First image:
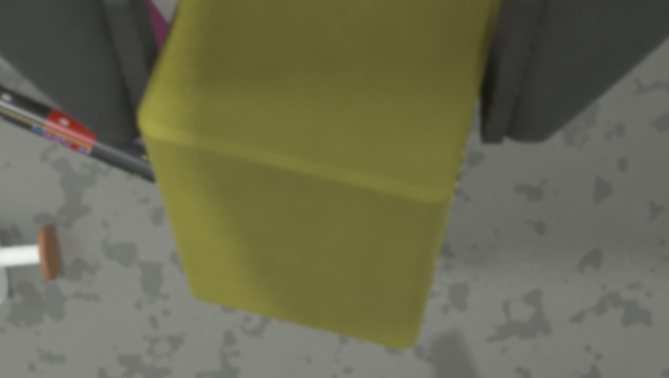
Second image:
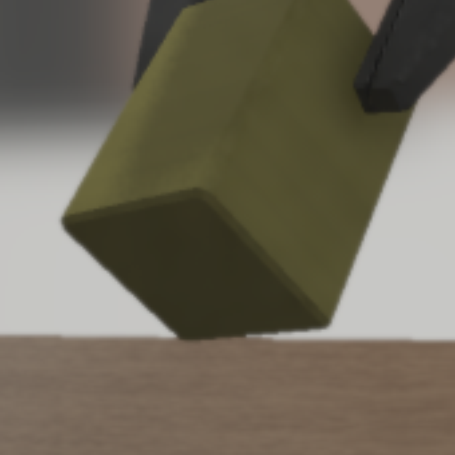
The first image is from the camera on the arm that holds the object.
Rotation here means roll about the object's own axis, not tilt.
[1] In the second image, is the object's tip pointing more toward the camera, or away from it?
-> toward
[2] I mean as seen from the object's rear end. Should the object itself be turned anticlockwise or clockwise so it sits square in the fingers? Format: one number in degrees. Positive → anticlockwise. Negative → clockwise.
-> 15
